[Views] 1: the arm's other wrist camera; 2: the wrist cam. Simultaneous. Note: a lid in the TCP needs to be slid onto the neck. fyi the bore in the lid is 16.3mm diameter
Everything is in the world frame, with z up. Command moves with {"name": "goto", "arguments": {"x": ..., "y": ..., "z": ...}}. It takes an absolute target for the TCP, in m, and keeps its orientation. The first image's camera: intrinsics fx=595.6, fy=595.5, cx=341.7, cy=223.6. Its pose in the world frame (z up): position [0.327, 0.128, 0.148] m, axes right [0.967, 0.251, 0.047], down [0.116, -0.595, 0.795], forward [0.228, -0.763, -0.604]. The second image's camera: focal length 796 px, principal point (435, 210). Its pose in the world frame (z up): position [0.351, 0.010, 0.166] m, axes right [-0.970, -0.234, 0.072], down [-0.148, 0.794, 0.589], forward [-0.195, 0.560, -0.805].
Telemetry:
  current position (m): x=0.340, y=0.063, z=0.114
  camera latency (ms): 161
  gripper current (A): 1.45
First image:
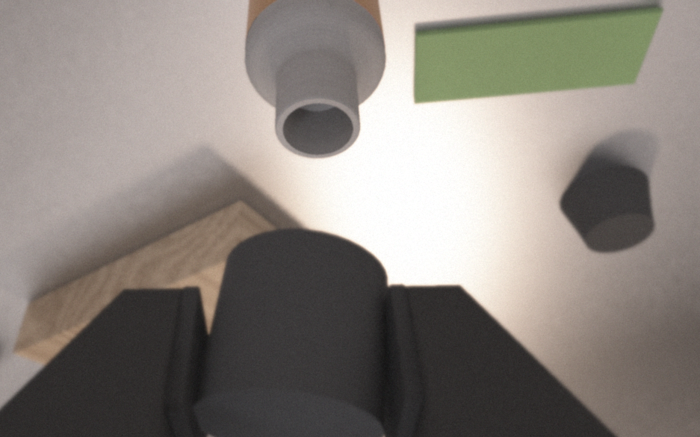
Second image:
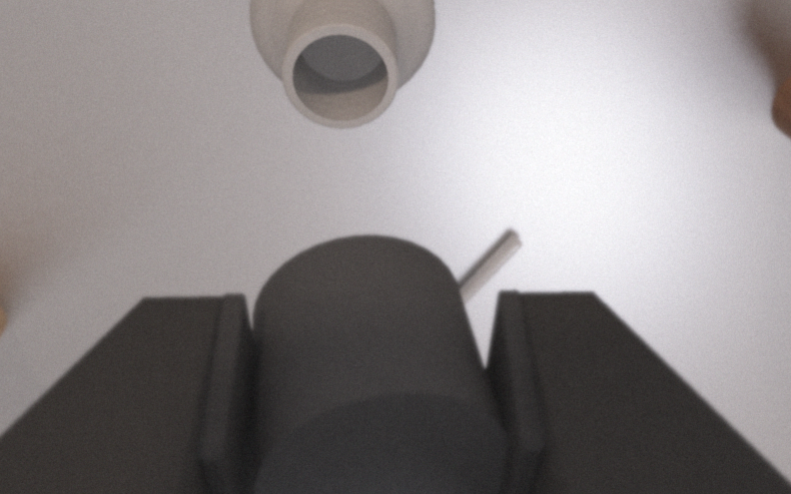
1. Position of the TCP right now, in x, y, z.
x=0.340, y=0.063, z=0.114
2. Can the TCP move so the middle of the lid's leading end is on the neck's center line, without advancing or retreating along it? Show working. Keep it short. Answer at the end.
Now at x=0.340, y=0.063, z=0.114
Move by x=0.004, y=-0.008, z=0.000
x: 0.340 + 0.004 = 0.344
y: 0.063 - 0.008 = 0.055
z: 0.114 + 0.000 = 0.114
Final answer: {"name": "goto", "arguments": {"x": 0.344, "y": 0.055, "z": 0.114}}
